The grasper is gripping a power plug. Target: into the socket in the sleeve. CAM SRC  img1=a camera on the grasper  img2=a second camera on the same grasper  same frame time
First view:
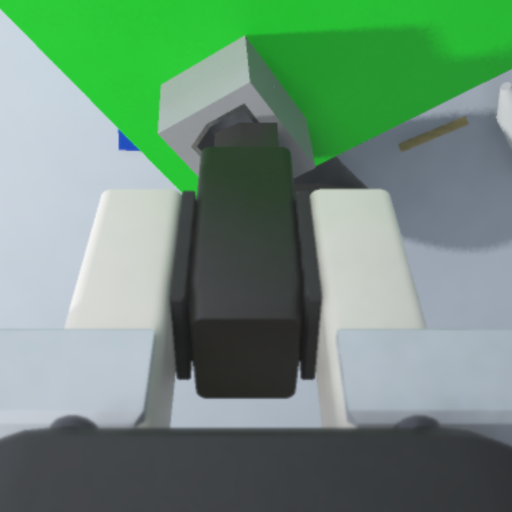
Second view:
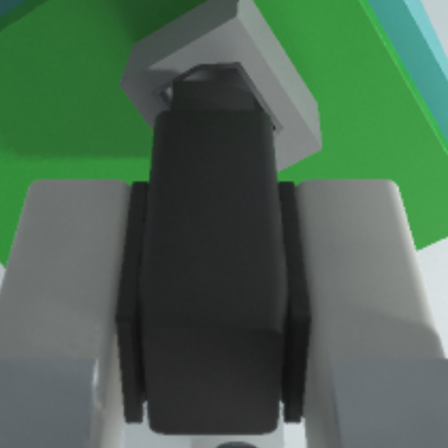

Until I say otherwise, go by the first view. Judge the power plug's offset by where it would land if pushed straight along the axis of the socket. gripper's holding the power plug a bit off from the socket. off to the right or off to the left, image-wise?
to the right
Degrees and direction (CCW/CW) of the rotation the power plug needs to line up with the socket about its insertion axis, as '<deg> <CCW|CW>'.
33 CCW
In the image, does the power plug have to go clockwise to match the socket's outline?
No.
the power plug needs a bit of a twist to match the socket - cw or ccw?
ccw
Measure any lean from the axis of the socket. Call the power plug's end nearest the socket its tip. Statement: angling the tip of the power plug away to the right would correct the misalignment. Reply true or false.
false
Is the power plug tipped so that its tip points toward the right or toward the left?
Its tip points toward the right.
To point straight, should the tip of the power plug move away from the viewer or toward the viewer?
toward
